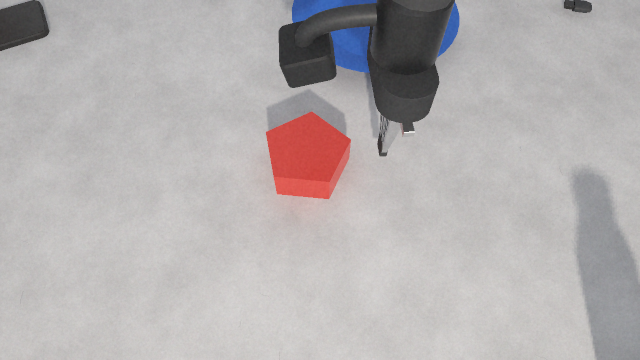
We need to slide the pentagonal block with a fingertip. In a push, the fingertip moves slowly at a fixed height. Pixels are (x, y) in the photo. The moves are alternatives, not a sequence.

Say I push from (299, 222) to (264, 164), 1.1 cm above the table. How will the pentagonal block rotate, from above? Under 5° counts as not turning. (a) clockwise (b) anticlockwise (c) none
a

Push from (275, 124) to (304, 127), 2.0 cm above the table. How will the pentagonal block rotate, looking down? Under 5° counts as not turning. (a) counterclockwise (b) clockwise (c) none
b

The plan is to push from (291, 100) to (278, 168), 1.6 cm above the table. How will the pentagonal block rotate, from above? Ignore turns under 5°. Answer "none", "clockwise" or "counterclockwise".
counterclockwise
